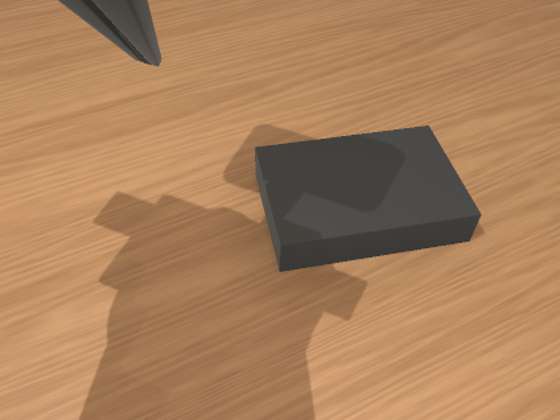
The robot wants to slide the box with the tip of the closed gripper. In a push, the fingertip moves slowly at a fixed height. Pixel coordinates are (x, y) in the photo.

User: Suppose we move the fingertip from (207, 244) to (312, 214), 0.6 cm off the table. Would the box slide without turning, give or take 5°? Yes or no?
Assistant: Yes
